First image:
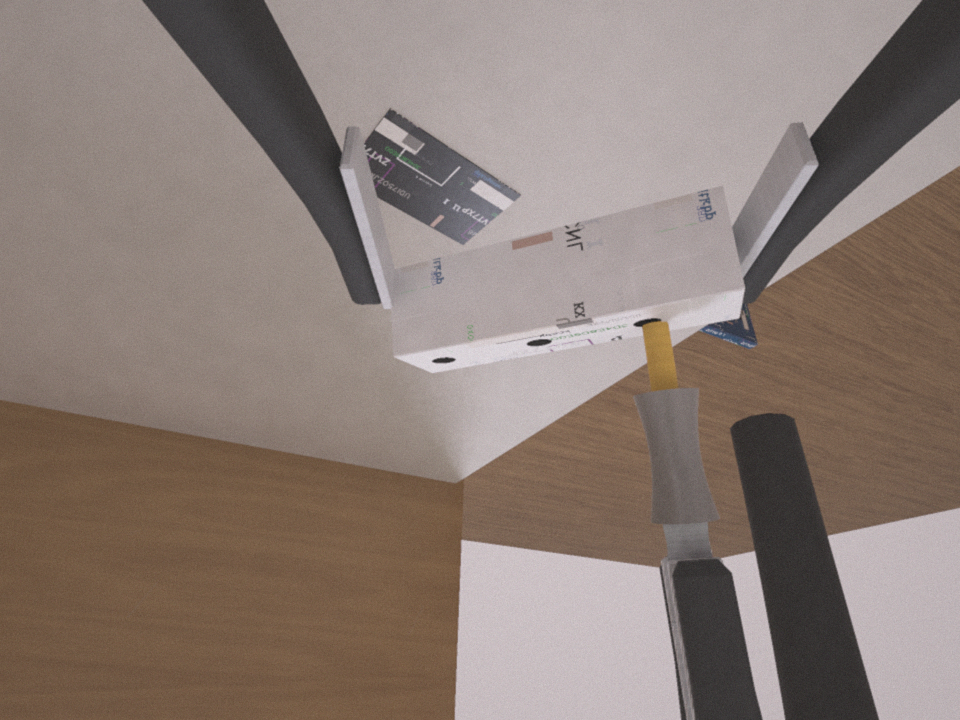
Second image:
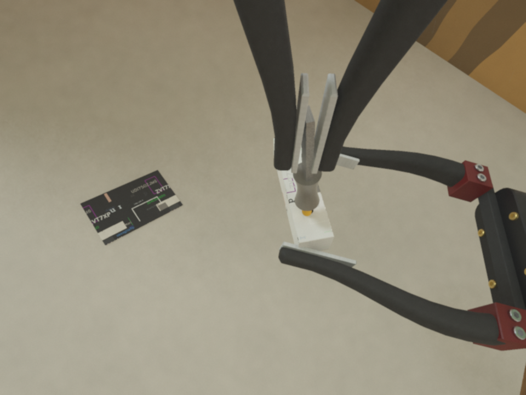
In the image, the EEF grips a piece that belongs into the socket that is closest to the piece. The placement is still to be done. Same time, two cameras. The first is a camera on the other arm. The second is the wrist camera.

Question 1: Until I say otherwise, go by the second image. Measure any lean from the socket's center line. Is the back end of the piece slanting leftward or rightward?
It slants leftward.

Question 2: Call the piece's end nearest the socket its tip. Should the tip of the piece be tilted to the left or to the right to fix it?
The tip should be tilted to the left.

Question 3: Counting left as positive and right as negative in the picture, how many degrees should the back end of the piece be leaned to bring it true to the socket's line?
-4°

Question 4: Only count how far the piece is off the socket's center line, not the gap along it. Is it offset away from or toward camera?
Toward

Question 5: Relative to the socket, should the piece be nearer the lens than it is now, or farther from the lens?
Farther

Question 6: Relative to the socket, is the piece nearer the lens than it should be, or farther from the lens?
Nearer
